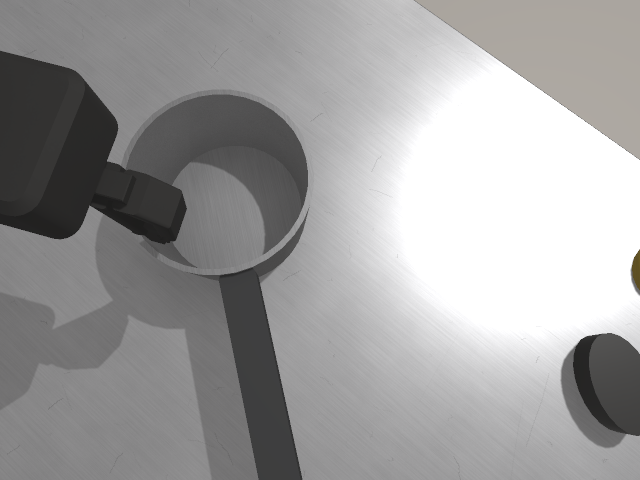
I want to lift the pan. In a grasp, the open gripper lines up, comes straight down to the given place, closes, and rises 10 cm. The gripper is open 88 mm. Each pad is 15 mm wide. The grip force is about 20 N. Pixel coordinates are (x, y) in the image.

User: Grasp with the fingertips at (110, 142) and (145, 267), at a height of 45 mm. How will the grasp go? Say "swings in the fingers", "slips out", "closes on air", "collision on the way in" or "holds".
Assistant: slips out
